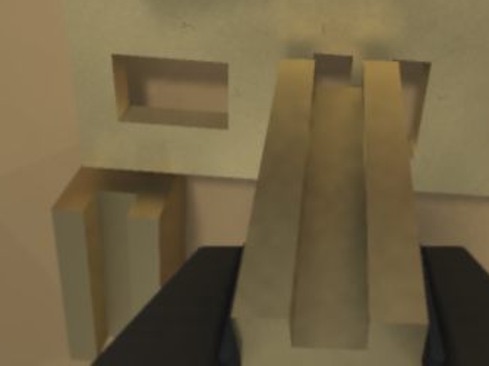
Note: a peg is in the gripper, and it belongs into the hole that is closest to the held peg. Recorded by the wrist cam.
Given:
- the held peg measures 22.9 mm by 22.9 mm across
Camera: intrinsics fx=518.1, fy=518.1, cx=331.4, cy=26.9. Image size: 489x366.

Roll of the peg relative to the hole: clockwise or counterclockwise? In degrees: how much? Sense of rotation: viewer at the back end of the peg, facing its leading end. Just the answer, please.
5° counterclockwise
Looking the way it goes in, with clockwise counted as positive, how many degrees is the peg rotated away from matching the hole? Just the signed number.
-5
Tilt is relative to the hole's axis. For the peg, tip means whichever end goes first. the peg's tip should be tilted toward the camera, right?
no
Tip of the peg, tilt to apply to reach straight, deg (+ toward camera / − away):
-11°
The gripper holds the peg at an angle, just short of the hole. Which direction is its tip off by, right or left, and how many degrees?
Right, 2 degrees
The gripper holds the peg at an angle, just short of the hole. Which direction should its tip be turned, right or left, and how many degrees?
Left, 2 degrees
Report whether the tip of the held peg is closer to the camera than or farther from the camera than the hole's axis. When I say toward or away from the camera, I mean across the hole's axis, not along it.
Closer
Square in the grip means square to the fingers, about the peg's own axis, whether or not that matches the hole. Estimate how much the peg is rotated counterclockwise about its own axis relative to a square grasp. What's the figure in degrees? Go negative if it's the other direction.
0
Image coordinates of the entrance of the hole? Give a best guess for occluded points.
(366, 108)
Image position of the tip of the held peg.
(339, 104)
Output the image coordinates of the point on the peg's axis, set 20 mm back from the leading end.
(336, 182)
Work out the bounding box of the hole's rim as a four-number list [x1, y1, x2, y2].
[306, 53, 430, 157]
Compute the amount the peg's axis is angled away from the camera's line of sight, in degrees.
43
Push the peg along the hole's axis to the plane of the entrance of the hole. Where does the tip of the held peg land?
(339, 97)
